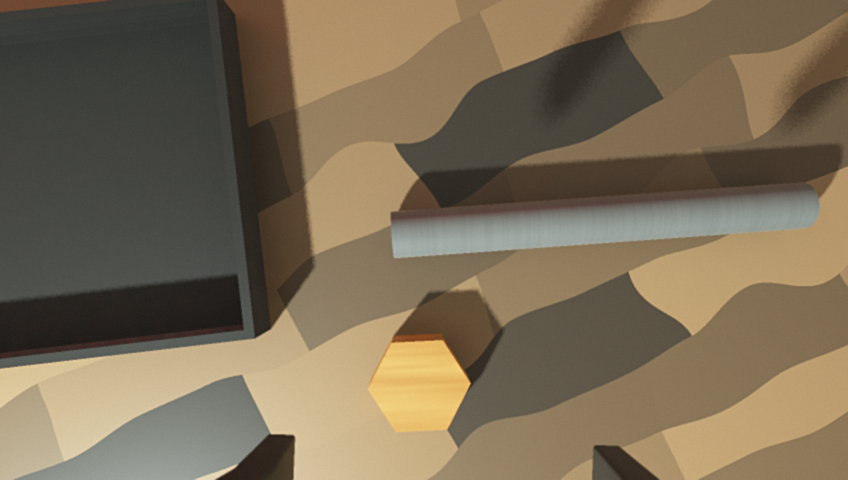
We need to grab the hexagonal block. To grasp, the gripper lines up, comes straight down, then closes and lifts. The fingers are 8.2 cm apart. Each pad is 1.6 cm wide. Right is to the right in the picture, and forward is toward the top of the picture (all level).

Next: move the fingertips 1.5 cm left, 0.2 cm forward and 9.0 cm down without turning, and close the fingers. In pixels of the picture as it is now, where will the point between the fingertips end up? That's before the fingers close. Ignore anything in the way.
(398, 379)

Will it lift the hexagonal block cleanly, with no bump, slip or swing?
Yes
